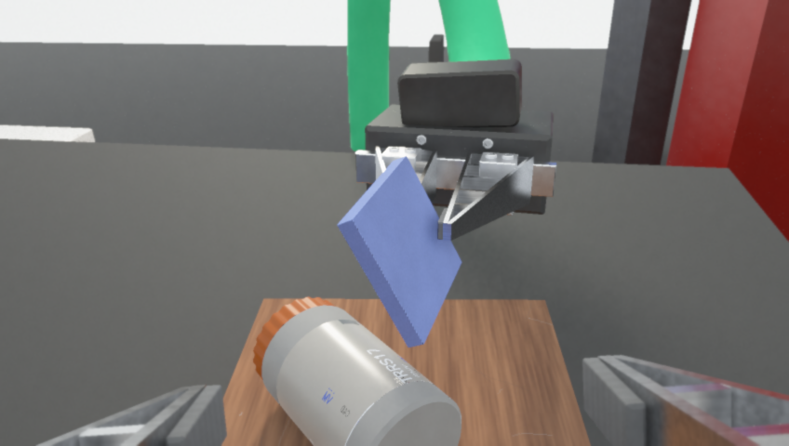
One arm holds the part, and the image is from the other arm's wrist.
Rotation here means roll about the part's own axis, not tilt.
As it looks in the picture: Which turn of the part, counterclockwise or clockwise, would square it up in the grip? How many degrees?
Clockwise, 27.2°

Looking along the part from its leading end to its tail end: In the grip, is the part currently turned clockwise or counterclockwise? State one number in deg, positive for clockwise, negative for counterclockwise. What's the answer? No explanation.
-27.2

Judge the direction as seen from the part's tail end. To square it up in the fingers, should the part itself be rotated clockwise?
No
